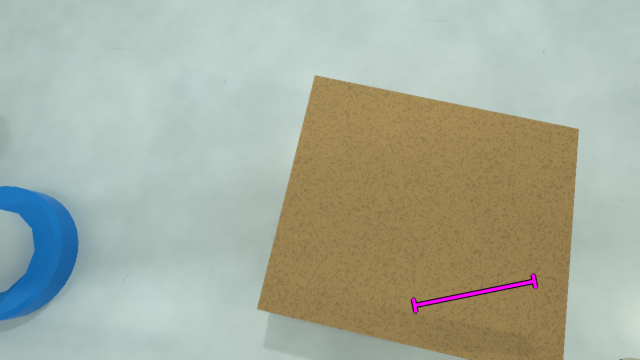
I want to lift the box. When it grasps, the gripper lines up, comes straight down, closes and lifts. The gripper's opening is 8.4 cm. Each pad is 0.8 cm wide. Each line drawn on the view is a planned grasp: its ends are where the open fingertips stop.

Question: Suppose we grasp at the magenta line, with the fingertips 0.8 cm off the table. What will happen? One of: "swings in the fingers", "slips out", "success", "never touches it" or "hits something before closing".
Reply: hits something before closing
